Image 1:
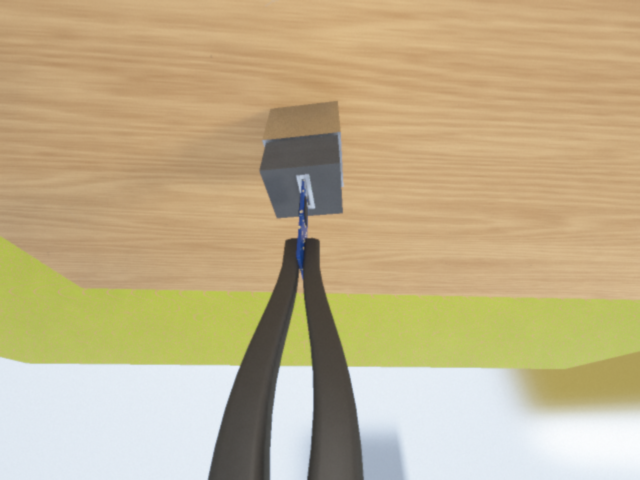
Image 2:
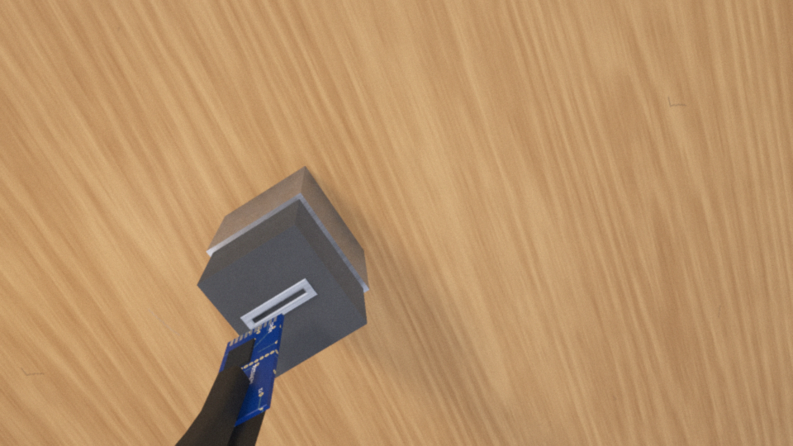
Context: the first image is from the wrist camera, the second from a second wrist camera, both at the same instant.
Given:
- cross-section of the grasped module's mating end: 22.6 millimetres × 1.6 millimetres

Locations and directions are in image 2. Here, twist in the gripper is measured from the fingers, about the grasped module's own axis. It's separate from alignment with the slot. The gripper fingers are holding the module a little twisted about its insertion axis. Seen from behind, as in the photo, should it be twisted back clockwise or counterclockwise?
Clockwise
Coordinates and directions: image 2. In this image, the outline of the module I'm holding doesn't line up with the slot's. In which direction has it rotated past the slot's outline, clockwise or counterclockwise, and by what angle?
Clockwise, 3°.
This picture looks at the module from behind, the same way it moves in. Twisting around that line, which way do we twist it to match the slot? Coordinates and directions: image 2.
Counterclockwise.
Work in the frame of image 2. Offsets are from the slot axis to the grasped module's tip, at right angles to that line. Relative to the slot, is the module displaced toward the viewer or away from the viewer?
Away from the viewer
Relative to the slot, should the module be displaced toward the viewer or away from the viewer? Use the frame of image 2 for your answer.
Toward the viewer
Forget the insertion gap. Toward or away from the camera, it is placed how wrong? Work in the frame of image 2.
Too far away from the camera
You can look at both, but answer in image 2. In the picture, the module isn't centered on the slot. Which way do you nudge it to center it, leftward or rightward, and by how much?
Rightward, 6 mm
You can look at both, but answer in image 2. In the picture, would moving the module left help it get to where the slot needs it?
No
